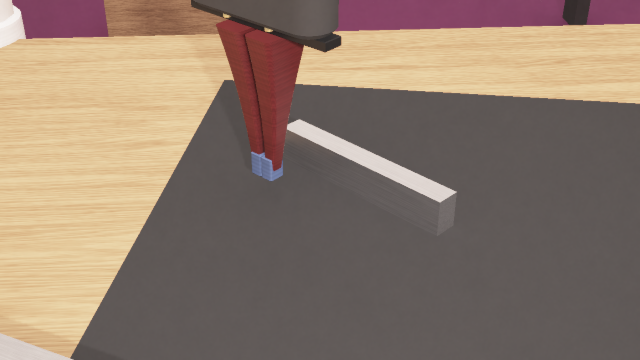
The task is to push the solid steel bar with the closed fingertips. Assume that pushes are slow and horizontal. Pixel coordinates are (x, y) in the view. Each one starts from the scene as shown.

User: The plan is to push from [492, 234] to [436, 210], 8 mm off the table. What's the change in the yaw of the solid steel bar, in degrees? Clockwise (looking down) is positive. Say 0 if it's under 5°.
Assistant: 0

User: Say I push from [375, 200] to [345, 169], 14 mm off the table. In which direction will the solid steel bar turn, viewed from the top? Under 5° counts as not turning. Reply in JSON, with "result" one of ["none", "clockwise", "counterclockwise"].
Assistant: {"result": "none"}

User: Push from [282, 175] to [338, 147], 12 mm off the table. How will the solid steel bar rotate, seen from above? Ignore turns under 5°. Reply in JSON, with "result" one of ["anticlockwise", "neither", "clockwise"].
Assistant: {"result": "clockwise"}
